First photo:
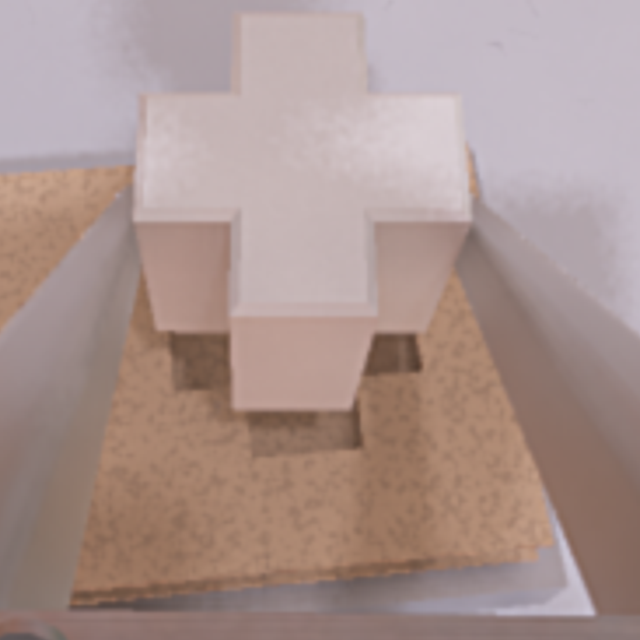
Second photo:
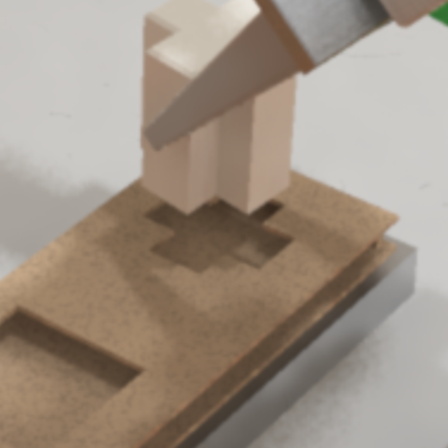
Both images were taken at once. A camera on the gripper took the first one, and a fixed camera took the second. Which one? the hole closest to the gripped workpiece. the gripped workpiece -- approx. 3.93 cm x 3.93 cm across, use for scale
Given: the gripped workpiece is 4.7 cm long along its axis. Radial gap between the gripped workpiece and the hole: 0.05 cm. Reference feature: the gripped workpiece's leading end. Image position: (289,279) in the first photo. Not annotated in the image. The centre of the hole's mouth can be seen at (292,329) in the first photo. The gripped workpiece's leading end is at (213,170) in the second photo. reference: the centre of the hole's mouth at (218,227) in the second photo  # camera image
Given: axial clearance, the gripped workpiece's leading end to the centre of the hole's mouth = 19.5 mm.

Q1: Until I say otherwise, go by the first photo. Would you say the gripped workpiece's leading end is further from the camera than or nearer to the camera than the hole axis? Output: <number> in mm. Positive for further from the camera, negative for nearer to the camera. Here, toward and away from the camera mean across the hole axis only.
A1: 0.1

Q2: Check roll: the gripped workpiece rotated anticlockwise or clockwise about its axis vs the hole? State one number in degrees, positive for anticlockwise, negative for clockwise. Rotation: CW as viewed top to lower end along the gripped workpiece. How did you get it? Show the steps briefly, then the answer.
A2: Across its lower end, its midline runs from (167,279) to (412,280)
Matched to the hole, that would run from (167,291) to (411,268)
So it's rolled about 6° clockwise
Final answer: -6

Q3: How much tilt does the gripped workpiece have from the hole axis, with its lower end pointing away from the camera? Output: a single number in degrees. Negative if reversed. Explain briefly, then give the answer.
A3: Lower end at (289,279)
30 mm back along its center line: (296,204)
If it were straight, that would be at (304,190)
The difference has a component of 15.3 px nearer to the camera
At about 6.93 px/mm, that's 15.3 / 6.93 = 2.2 mm
Its top leans asin(2.2 / 30) = 4° that way, so its lower end points further from the camera
Final answer: 4

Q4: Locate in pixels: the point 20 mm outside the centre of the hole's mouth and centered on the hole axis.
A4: (301,281)

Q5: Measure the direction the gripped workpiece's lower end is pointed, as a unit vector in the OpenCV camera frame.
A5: [0.02, 0.46, 0.89]

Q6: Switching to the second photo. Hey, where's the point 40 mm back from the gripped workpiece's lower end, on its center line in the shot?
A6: (219,50)

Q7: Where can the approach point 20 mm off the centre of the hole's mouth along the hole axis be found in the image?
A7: (219,167)

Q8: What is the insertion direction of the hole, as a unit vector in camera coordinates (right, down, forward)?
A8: [-0.01, 0.85, 0.52]

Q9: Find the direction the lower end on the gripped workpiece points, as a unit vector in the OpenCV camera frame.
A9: [-0.03, 0.81, 0.58]

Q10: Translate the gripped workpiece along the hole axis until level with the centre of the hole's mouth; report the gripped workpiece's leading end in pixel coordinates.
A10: (213,229)

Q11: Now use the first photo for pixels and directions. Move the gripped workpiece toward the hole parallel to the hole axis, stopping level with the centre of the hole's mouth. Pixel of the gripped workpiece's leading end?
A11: (282,326)

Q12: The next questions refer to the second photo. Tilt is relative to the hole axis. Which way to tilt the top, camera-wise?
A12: Away from the camera.

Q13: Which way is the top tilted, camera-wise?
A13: Toward the camera.
